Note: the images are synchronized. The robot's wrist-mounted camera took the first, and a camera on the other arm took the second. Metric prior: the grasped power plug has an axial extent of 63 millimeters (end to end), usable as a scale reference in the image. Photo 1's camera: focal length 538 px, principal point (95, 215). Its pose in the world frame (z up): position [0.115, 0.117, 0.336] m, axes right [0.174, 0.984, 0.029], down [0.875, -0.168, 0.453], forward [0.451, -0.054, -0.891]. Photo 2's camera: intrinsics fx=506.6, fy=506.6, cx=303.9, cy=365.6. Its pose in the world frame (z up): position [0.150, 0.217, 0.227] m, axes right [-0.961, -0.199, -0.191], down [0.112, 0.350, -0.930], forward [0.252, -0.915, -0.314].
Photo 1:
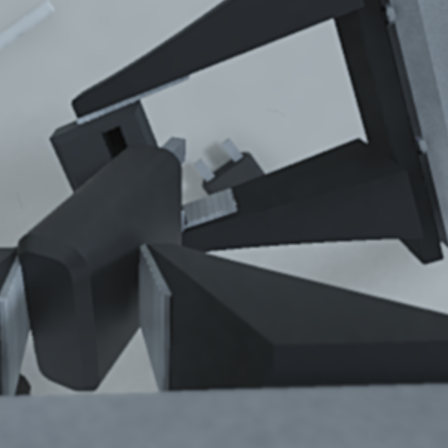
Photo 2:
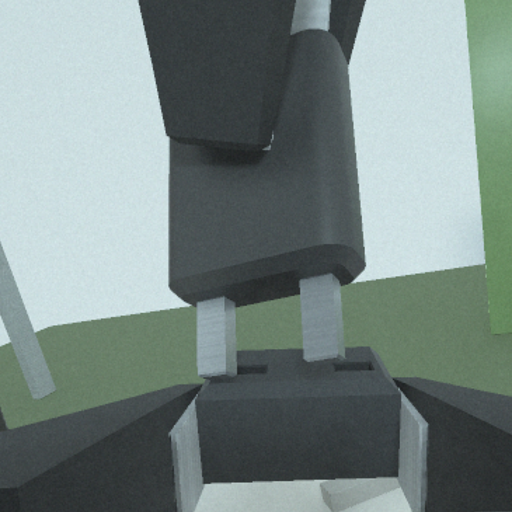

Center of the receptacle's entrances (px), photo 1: (130, 178)
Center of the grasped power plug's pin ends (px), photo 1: (179, 184)
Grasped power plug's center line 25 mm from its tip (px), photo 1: (139, 228)
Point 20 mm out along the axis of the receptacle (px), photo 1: (131, 198)
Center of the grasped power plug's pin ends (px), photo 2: (268, 369)
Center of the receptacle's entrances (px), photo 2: (300, 367)
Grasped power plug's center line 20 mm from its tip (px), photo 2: (264, 268)
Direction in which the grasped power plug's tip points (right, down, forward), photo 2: [0.06, 0.97, -0.22]
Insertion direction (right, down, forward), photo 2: [0.03, 0.95, 0.30]
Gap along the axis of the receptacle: 0.004 m
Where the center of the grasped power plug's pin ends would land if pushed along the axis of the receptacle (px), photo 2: (269, 389)
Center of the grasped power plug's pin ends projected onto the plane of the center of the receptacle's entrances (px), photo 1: (177, 180)
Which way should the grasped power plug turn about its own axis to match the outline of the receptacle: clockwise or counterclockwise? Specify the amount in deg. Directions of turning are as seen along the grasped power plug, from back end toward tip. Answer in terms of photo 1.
23° counterclockwise
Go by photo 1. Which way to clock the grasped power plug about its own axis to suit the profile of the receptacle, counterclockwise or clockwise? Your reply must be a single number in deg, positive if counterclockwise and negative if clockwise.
+23
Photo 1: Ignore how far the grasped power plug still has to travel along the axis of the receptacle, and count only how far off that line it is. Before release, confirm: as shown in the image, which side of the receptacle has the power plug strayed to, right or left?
Right
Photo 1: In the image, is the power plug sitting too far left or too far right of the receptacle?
Right
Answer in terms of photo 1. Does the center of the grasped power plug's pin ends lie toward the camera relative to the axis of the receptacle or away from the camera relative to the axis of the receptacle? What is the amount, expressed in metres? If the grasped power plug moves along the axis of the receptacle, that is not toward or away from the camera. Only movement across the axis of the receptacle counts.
0.004 m away
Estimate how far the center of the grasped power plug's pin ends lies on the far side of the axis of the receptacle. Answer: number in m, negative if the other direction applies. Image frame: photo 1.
+0.004
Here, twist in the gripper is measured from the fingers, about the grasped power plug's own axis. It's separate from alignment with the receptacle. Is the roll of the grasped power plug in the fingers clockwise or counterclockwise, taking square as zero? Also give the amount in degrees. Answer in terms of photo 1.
4° counterclockwise
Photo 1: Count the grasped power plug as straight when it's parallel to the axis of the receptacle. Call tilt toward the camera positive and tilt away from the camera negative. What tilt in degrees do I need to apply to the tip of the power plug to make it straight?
-7°
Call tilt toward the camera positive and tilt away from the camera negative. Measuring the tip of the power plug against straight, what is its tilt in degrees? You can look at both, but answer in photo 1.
+7°
